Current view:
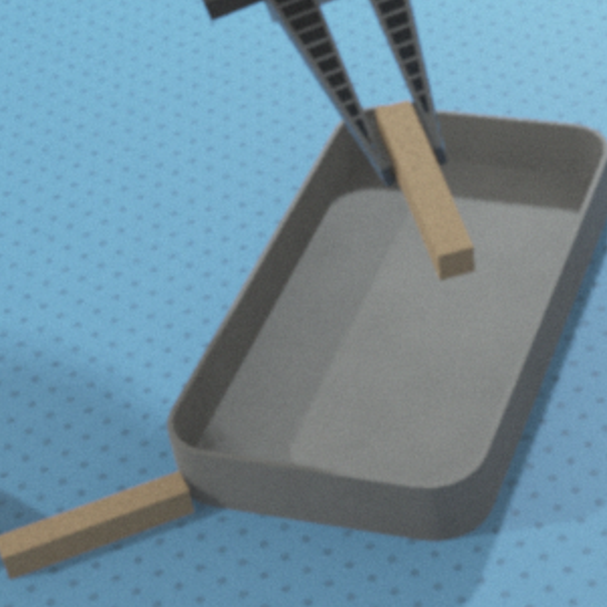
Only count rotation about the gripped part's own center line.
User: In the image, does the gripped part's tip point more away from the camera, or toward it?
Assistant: Toward

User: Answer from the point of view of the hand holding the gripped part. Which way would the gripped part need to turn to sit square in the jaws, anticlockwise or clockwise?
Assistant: Clockwise
